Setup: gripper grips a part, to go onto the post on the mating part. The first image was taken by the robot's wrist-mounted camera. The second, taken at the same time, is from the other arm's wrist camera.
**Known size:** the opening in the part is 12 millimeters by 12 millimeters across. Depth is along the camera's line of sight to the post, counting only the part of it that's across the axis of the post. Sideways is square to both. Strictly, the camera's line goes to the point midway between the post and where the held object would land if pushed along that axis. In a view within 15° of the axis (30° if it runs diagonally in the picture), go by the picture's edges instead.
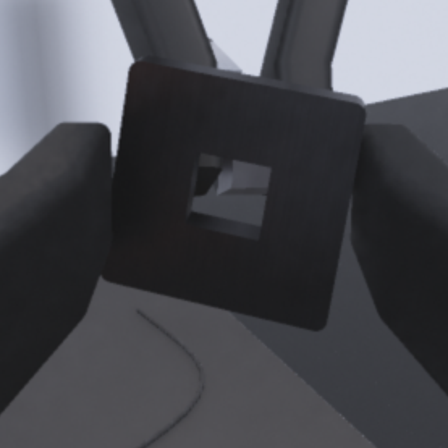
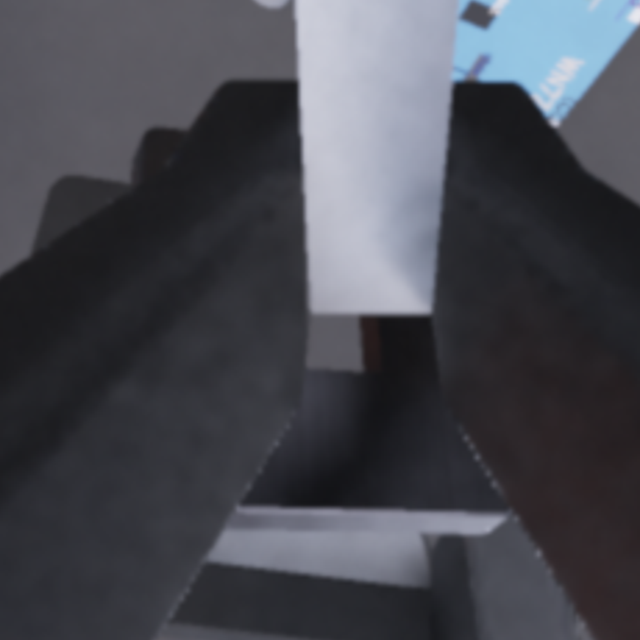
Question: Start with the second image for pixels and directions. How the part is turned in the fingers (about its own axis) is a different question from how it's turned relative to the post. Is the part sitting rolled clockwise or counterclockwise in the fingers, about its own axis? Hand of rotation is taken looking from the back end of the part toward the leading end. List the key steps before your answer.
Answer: Across its leading end, its midline runs from (132, 293) to (490, 321)
Square in the fingers, that would run from (136, 265) to (492, 347)
So it's rolled about 9° clockwise
=> clockwise

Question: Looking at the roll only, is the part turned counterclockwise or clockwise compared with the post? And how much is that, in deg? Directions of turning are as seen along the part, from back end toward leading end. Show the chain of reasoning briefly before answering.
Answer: Across its leading end, its midline runs from (132, 293) to (490, 321)
Matched to the post, that would run from (134, 276) to (492, 337)
So it's rolled about 5° clockwise
=> clockwise, 5°

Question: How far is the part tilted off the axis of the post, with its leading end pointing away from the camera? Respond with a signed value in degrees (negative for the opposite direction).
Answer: -2

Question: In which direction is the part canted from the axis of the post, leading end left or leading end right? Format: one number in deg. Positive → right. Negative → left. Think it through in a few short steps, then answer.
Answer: Leading end at (320, 308)
10 mm back along its center line: (289, 349)
If it were straight, that would be at (322, 355)
The difference has a component of 32.3 px left
At about 9.56 px/mm, that's 32.3 / 9.56 = 3.4 mm
Its back end leans asin(3.4 / 10) = 20° that way, so its leading end points right
=> 20

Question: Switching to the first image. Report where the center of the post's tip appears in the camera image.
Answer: (251, 168)

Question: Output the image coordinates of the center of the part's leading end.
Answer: (232, 184)

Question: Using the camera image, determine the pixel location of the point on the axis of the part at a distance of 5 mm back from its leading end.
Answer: (227, 196)

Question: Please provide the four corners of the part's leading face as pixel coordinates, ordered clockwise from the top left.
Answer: (139, 52), (366, 96), (325, 315), (108, 264)

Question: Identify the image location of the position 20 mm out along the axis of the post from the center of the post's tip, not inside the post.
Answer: (281, 215)

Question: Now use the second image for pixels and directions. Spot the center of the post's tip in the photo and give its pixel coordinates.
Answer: (370, 269)

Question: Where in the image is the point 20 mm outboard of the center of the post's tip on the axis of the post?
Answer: (369, 367)

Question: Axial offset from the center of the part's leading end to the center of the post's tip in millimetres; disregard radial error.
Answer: 7.3 mm

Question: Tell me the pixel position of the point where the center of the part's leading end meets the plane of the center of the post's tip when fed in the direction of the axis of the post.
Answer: (319, 269)

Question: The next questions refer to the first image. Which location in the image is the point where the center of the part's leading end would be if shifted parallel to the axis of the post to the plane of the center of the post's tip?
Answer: (224, 169)
